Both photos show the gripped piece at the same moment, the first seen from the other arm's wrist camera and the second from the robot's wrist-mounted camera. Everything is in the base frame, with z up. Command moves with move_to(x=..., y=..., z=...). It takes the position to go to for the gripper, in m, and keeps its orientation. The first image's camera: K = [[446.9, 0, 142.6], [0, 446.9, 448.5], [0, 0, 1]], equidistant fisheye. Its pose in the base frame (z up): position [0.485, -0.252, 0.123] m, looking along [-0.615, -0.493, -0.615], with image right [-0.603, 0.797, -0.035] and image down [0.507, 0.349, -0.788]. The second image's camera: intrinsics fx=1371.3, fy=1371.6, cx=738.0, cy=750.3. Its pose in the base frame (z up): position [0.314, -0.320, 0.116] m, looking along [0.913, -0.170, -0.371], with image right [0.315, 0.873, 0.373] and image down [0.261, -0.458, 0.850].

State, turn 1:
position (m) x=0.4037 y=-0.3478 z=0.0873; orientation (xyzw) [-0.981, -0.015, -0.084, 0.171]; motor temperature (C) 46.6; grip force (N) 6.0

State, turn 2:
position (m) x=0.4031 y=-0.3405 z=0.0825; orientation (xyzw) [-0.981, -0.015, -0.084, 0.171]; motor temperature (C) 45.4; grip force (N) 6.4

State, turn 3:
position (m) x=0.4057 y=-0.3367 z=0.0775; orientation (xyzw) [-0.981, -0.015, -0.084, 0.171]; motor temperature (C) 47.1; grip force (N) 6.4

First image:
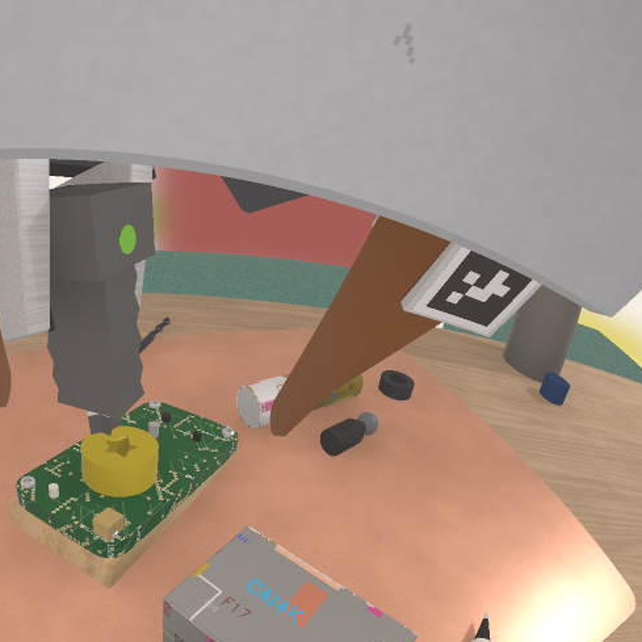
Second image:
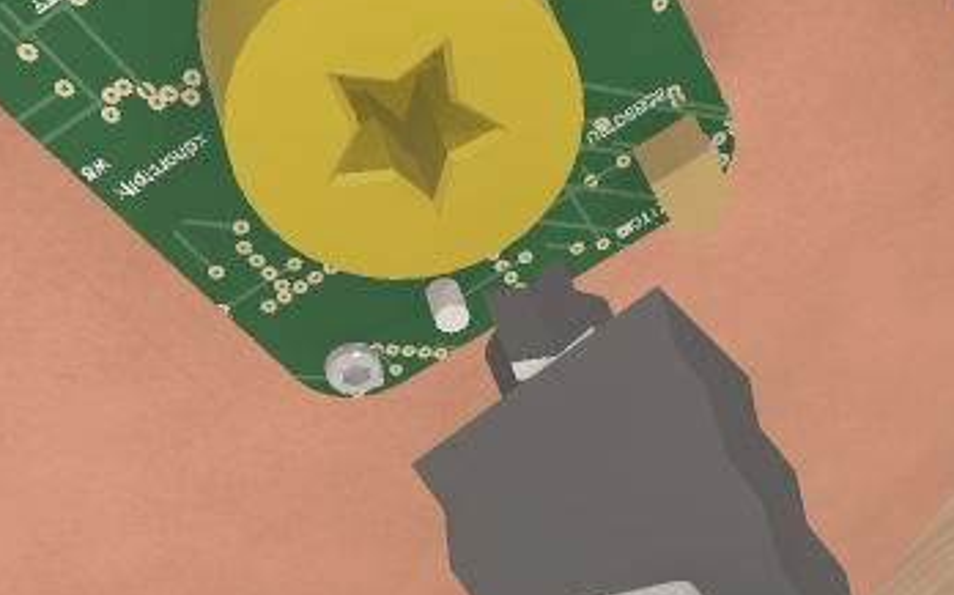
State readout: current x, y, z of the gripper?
x=0.4057 y=-0.3367 z=0.0775

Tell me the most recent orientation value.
[-0.981, -0.015, -0.084, 0.171]

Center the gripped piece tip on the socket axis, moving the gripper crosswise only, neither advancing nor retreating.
move_to(x=0.3958, y=-0.3386, z=0.0765)

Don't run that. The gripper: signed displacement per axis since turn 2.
x=0.0026 y=0.0038 z=-0.0050
